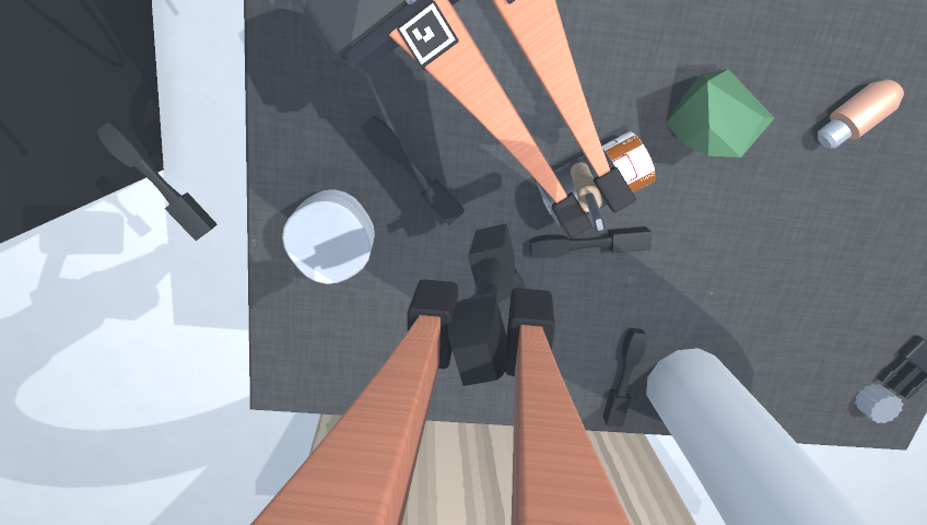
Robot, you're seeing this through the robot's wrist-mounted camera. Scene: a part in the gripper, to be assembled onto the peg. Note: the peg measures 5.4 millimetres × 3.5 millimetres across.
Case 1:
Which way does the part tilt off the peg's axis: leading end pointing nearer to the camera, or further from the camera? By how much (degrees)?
further, 0.8°
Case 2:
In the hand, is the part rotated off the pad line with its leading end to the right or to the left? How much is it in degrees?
right, 0.7°
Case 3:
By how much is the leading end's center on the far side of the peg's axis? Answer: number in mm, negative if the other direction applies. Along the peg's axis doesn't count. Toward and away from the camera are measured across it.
3.8
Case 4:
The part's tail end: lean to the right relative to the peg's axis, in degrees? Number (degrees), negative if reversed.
1.2
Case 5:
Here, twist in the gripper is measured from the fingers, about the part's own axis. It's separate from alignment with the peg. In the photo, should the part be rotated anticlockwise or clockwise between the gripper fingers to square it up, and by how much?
It should be rotated 18.5° clockwise between the fingers.
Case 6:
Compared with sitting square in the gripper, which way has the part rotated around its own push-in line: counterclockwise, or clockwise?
It has rotated counterclockwise, by 18.5 degrees.
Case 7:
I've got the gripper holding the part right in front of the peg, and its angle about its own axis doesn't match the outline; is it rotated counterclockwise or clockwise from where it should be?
It's rotated 3.4° clockwise from where it should be.
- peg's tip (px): [599, 224]
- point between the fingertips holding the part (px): [483, 311]
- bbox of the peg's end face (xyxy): [595, 219, 603, 230]
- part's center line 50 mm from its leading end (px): [484, 307]
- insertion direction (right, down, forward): [0.12, -0.36, 0.93]
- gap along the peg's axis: 2.5 mm
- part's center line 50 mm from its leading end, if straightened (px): [480, 310]
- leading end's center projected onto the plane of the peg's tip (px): [495, 242]
